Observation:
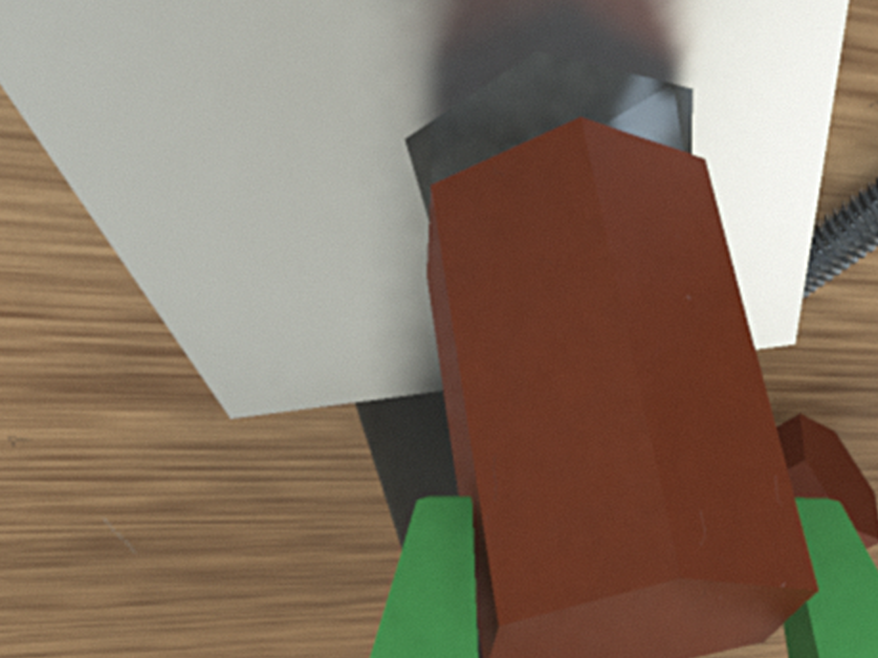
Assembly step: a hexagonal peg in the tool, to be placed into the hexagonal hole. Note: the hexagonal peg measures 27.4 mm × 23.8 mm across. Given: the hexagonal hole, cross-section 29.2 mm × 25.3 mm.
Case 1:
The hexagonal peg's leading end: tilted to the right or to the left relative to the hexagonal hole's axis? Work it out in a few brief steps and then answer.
Leading end at [558, 220]
30 mm back along its center line: [619, 526]
If it were straight, that would be at [588, 519]
The difference has a component of 30.4 px to the right
At about 12.61 px/mm, that's 30.4 / 12.61 = 2.4 mm
Its tail end leans asin(2.4 / 30) = 5° that way, so its leading end points to the left
Answer: Left
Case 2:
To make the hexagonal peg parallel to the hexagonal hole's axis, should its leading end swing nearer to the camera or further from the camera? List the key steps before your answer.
If it were straight, the hexagonal peg would be seen about 51° from end-on
It's seen about 56° from end-on
Its tail end leans 56 - 51 = 5° further from the camera, so its leading end points nearer to the camera
Answer: Further
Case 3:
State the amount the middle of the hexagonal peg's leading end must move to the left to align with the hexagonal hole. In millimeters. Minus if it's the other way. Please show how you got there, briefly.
Leading end at [558, 220], hexagonal hole at [553, 170]
Gap along the axis ≈ 6.0 mm
Pushed straight in, it lands at [553, 168]
Its miss has a component of 0.1 px to the left
Scale that way ≈ 10.92 px/mm
Offset = 0.1 / 10.92 = 0.0 mm
Answer: 0.0
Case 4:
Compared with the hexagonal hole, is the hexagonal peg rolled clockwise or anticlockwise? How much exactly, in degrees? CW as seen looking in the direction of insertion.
Clockwise, 12°
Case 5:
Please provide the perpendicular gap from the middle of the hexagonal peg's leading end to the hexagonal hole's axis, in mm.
0.2 mm
